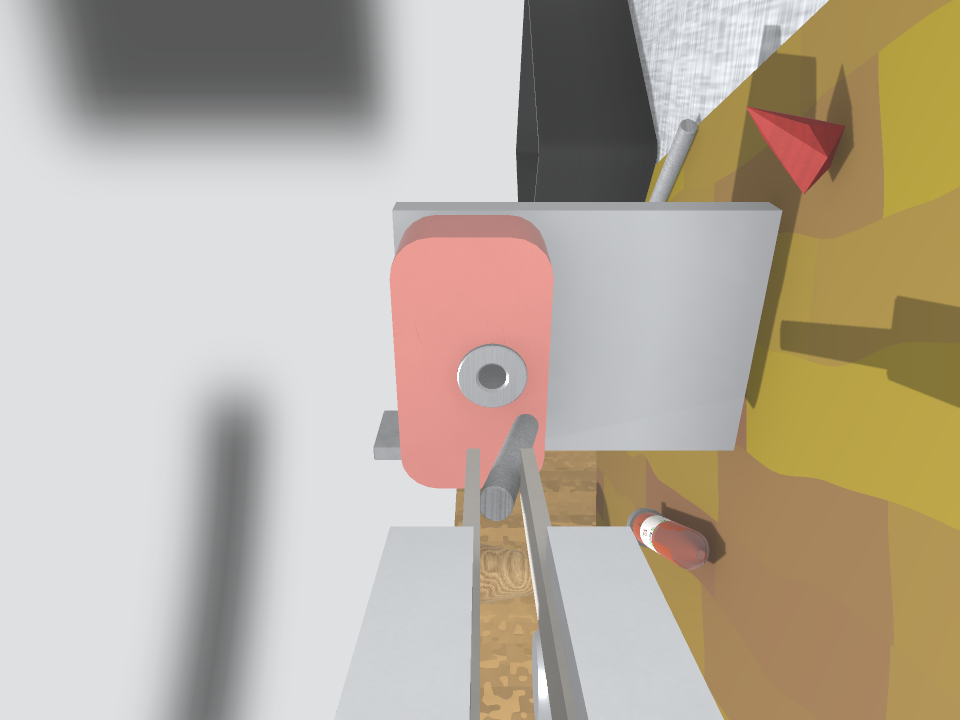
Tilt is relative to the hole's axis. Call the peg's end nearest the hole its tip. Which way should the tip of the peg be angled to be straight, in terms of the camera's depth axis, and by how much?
Toward the camera, 19°
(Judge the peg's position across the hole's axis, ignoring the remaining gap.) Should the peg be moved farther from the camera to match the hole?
No
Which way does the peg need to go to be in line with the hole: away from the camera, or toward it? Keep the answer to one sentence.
It needs to go toward the camera.
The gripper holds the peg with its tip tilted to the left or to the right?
The tip is tilted to the right.
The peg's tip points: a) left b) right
b
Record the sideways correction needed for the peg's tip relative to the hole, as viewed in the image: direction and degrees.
Left, 8°
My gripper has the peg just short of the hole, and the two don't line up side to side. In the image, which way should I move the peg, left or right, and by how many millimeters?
Left, 9.3 mm
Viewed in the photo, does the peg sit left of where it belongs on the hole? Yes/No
No
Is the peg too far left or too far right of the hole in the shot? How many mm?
Right, 9.3 mm
